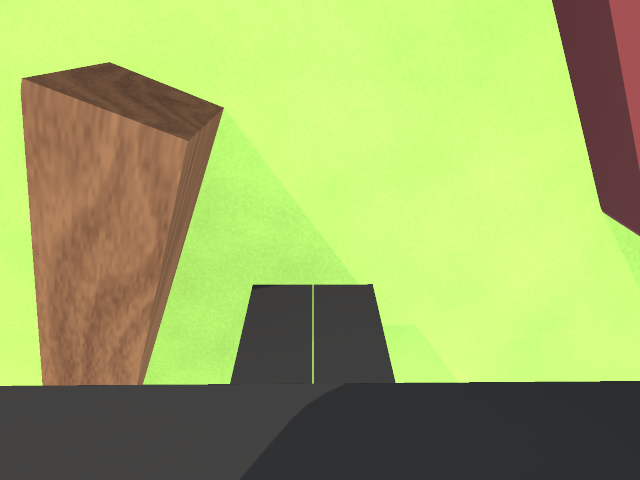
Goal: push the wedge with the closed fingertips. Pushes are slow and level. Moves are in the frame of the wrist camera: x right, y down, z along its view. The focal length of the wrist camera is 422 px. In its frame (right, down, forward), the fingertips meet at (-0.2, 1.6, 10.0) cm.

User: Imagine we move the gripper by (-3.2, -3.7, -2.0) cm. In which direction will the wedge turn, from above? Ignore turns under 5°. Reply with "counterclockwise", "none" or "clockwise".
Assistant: counterclockwise

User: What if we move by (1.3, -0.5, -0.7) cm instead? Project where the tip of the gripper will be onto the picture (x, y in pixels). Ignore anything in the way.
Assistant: (370, 286)

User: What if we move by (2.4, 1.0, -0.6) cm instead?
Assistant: (420, 354)
